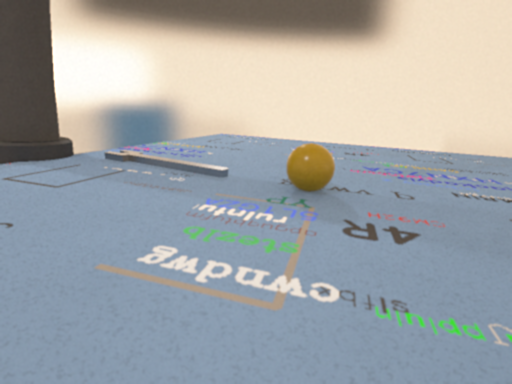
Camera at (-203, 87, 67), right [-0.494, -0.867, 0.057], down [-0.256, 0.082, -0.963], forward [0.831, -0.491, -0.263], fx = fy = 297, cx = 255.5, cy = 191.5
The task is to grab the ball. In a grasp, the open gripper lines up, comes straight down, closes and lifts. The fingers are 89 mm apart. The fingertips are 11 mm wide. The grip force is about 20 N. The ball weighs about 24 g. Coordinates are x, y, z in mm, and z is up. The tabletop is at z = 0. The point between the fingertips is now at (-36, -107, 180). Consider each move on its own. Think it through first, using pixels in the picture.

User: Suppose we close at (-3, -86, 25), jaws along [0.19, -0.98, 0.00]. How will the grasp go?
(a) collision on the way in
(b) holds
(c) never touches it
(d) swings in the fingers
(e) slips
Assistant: Open fingertips: (275, 168) and (340, 161)
Their height above the table: 25 mm
Way in: clear.
The fingers overlap it by 18 mm from their tips.
Width at the pads: 41 mm
Once gripped, the pads press on it about 10° from head-on.
Weight: about 24 g
Center of mass: (310, 167), 2 mm horizontally from the middle of where it's gripped
The pads can hold that.
Answer: b

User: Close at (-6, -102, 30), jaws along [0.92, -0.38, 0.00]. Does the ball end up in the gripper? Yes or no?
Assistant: Open fingertips: (312, 151) and (348, 167)
Their height above the table: 30 mm
Way in: clear.
The fingers overlap it by 10 mm from their tips.
They meet a corner or a slope.
That's too steep for friction to hold.
Answer: No

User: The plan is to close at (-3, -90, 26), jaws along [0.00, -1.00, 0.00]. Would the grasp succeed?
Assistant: Open fingertips: (272, 164) and (350, 161)
Their height above the table: 26 mm
Way in: clear.
The fingers overlap it by 17 mm from their tips.
Width at the pads: 40 mm
Once gripped, the pads press on it about 10° from head-on.
Weight: about 24 g
Center of mass: (310, 167), 2 mm horizontally from the middle of where it's gripped
The pads can hold that.
Answer: Yes.

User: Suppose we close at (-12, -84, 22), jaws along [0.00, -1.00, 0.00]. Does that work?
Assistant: Open fingertips: (271, 171) and (351, 167)
Their height above the table: 22 mm
Way in: clear.
The fingers overlap it by 20 mm from their tips.
Width at the pads: 40 mm
Once gripped, the pads press on it about 20° from head-on.
Weight: about 24 g
Center of mass: (310, 167), 11 mm horizontally from the middle of where it's gripped
The pads can hold that.
Answer: Yes.

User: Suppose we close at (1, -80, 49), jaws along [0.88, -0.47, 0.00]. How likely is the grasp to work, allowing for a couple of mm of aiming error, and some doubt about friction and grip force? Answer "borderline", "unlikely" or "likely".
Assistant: Open fingertips: (296, 131) and (316, 140)
Their height above the table: 49 mm
Way in: clear.
Between the pads: nothing. They close 7 mm short of it.
Answer: unlikely
